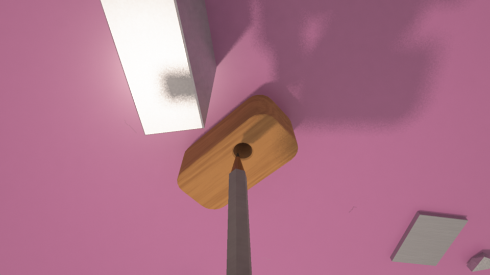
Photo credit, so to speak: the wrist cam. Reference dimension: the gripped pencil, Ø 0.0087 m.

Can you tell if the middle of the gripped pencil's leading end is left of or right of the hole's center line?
left
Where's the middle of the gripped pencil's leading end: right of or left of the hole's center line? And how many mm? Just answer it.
3 mm left
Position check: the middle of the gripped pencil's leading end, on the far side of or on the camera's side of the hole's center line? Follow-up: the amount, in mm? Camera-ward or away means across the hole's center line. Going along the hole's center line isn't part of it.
2 mm to the camera's side
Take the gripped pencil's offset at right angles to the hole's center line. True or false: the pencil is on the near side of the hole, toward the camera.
True
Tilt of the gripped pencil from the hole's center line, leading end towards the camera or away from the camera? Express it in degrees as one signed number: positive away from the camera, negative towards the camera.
0
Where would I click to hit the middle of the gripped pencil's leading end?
[237, 153]
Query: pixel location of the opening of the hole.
[242, 151]
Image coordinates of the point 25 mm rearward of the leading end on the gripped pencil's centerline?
[238, 183]
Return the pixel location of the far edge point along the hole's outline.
[242, 159]
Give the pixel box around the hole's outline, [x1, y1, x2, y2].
[233, 143, 252, 159]
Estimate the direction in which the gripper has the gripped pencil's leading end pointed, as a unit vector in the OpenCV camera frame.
[-0.03, -0.50, 0.86]
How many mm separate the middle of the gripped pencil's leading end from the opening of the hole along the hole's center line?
4 mm
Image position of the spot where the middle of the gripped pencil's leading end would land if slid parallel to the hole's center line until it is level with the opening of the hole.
[237, 148]
